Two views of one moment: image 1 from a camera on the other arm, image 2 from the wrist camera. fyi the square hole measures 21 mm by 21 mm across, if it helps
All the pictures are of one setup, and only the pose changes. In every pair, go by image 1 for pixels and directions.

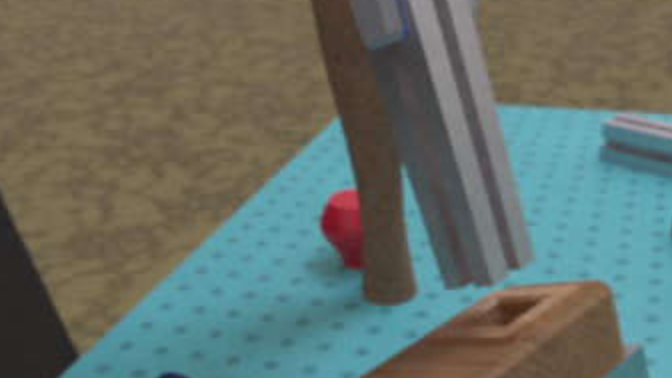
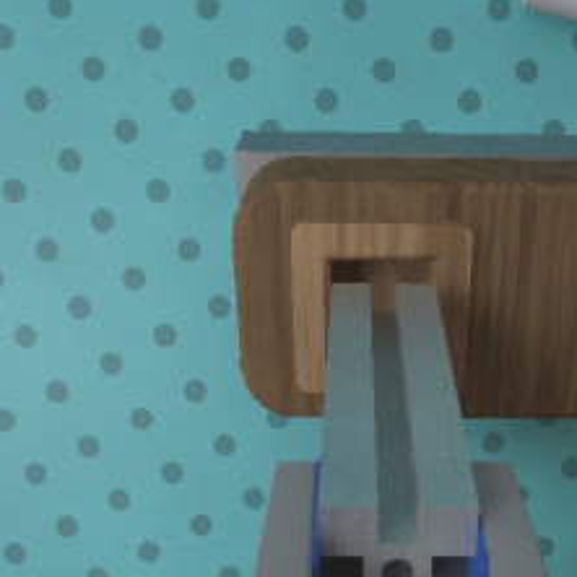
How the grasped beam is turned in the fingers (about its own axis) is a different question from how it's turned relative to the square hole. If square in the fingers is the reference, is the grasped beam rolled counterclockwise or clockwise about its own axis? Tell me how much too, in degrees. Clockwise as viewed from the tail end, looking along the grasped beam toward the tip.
0°

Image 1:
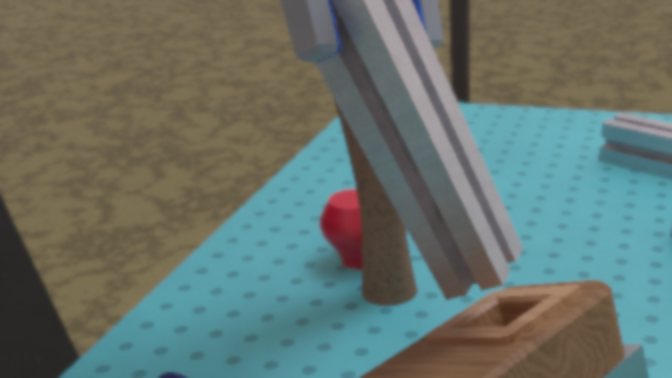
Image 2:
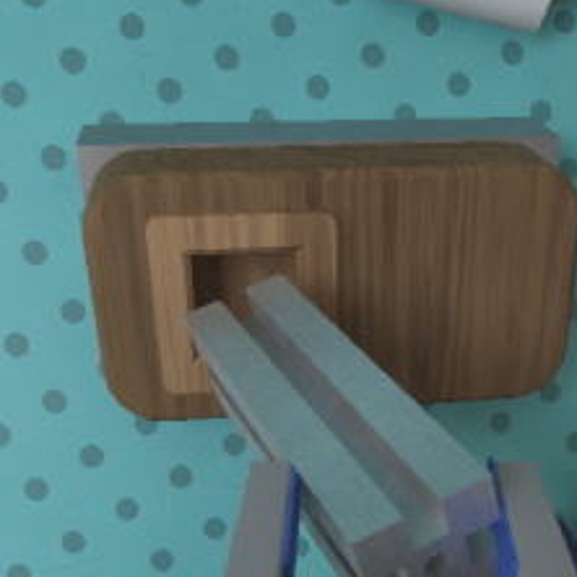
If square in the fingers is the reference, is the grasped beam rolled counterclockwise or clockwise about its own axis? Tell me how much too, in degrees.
Counterclockwise, 17°

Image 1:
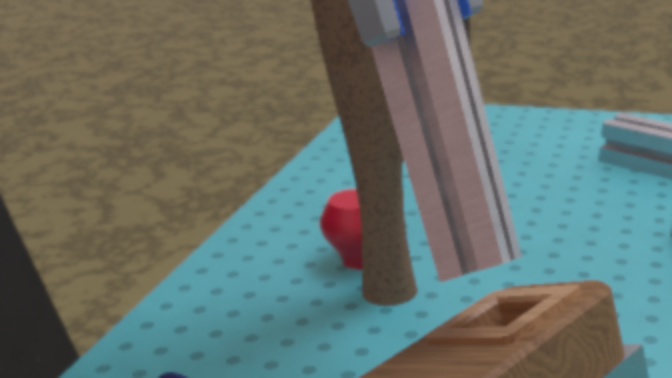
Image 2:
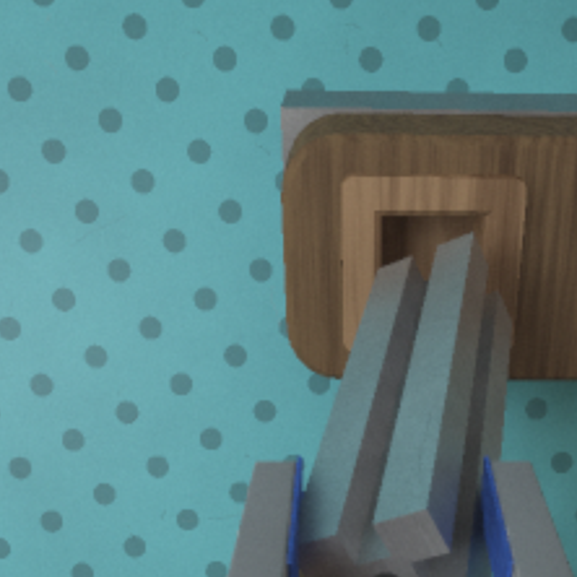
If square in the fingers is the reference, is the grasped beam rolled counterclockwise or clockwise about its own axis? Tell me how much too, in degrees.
Counterclockwise, 27°
